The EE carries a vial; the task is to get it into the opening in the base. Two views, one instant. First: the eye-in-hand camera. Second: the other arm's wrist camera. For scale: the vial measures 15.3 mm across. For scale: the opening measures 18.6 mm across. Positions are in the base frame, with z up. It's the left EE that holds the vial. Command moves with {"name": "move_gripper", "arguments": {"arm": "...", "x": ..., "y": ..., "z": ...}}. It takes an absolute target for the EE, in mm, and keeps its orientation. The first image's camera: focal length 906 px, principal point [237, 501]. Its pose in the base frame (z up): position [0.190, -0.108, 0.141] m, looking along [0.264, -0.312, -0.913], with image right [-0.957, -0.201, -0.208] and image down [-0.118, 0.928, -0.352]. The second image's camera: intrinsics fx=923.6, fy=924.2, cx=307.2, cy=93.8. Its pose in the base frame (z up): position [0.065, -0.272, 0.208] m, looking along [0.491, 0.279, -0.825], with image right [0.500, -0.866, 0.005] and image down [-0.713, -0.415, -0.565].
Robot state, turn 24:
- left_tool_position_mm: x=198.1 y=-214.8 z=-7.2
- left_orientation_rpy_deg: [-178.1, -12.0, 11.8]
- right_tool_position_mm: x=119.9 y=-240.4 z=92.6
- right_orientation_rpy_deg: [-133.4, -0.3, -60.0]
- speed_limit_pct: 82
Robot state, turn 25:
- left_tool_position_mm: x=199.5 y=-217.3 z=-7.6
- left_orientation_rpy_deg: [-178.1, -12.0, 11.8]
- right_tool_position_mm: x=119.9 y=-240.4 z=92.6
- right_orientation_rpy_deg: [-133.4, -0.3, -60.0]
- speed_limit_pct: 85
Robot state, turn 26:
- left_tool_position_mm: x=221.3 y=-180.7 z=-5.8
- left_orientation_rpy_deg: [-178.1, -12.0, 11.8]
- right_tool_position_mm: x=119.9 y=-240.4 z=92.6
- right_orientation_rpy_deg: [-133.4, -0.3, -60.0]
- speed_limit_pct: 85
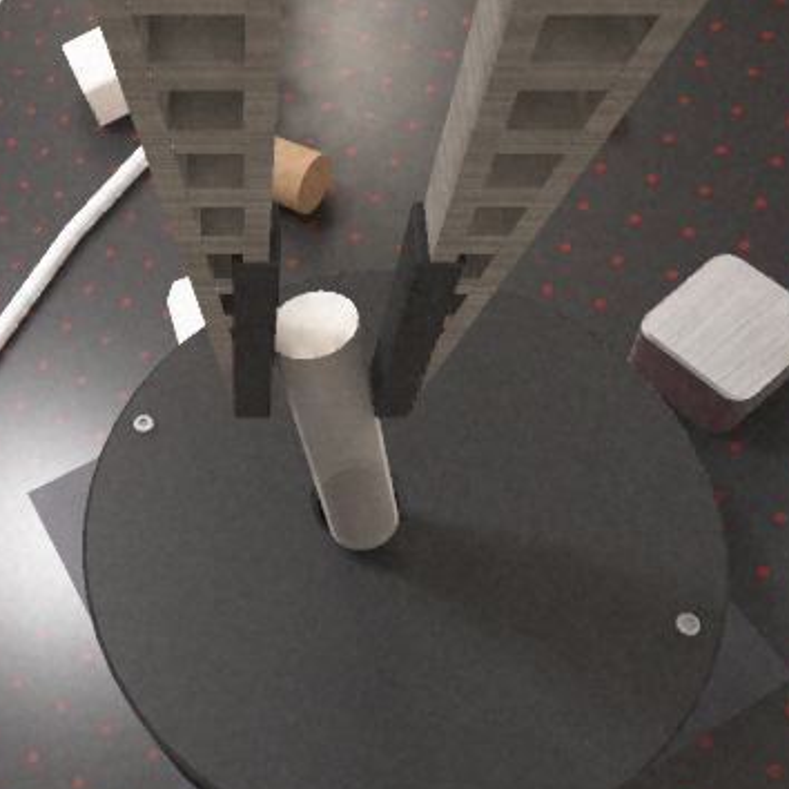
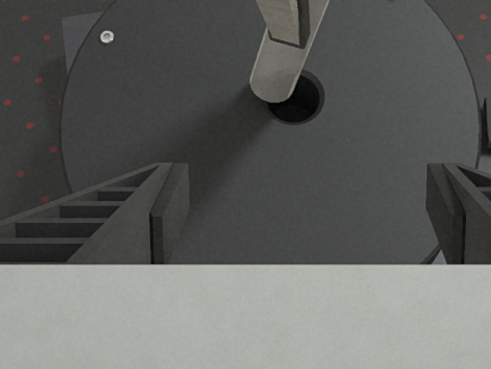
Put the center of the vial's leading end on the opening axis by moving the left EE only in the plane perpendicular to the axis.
{"name": "move_gripper", "arguments": {"arm": "left", "x": 223.4, "y": -188.2, "z": -6.4}}
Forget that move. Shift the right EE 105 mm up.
{"name": "move_gripper", "arguments": {"arm": "right", "x": 119.9, "y": -240.4, "z": 197.6}}
